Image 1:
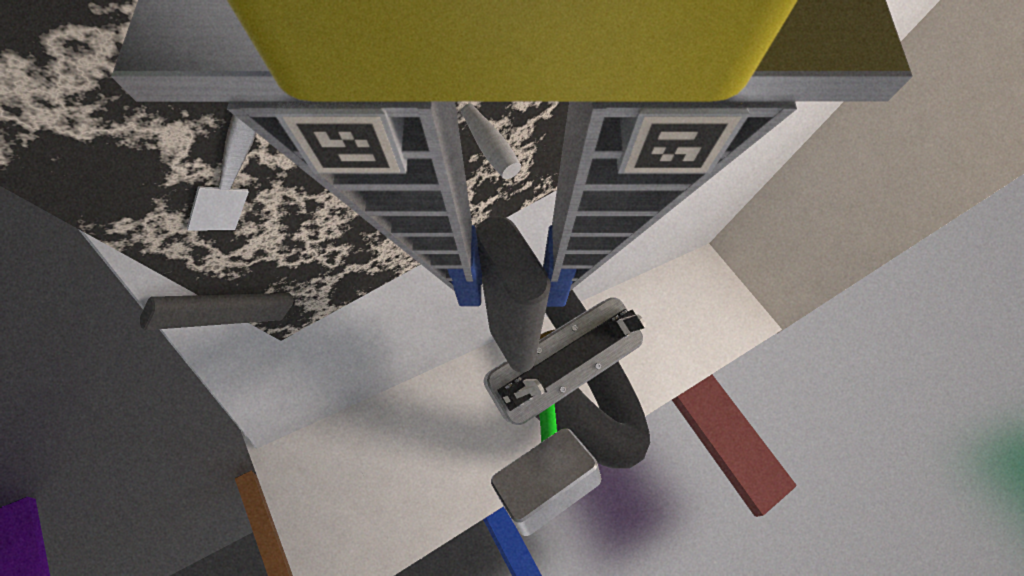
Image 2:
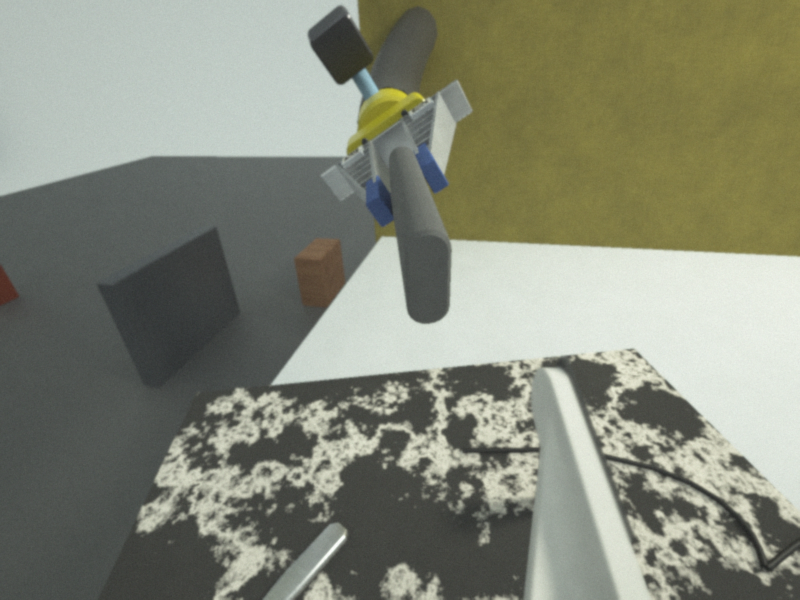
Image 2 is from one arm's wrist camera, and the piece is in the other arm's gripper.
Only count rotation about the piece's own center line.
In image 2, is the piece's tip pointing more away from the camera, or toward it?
Toward
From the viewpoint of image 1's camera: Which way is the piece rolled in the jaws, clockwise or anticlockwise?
Anticlockwise
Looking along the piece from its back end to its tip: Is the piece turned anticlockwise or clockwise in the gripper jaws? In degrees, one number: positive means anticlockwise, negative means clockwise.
+30
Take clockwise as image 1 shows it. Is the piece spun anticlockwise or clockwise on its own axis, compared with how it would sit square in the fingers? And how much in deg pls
Anticlockwise, 30°
